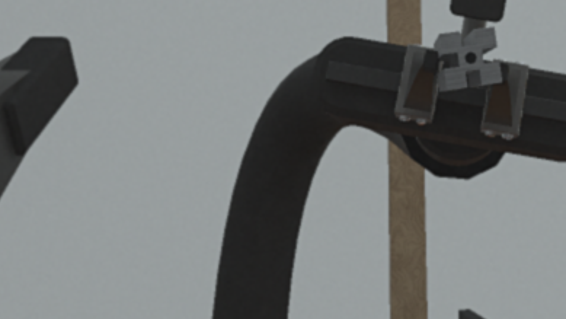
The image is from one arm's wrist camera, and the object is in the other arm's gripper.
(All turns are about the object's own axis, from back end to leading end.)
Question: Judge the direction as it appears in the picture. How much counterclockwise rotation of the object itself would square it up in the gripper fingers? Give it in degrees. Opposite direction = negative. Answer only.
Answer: -17.8

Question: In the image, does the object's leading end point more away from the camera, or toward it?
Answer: toward

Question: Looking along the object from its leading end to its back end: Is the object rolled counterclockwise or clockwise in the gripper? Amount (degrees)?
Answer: counterclockwise, 17.8°

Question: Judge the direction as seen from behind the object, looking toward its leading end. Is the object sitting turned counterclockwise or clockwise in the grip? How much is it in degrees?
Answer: clockwise, 17.8°
